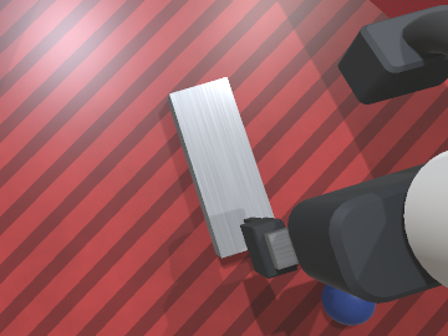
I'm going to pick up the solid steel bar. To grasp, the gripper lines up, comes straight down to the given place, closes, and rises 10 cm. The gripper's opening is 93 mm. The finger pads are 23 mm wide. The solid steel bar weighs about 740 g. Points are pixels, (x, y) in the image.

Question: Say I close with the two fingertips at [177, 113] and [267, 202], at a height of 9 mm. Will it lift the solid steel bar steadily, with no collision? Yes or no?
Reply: No
